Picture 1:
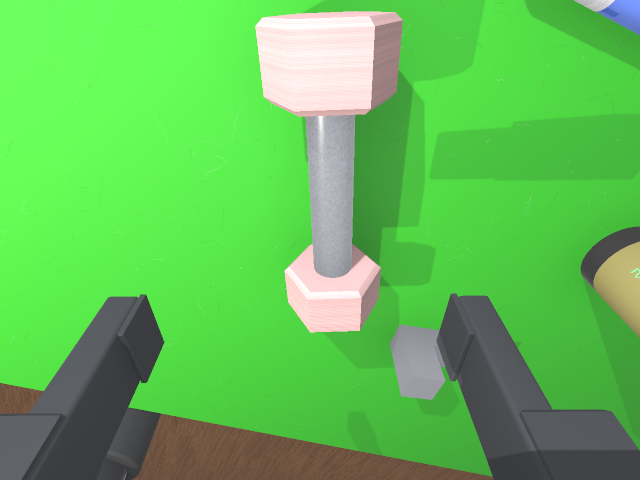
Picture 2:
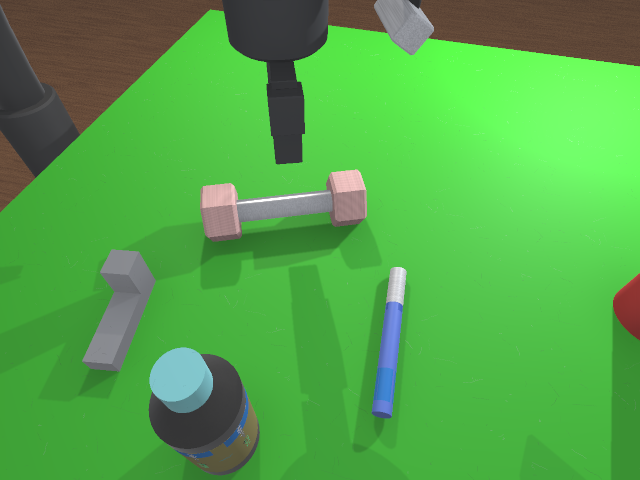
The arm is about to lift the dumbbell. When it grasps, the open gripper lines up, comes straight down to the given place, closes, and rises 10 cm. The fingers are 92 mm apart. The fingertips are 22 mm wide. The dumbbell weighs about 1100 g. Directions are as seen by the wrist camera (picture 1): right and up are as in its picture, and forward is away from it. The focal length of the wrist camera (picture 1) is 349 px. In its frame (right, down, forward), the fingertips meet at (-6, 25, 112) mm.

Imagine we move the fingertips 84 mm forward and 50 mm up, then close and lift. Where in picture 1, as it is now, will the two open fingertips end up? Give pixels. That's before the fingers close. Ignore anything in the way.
(226, 195) and (390, 195)

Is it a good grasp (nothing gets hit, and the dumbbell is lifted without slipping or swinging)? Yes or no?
Yes
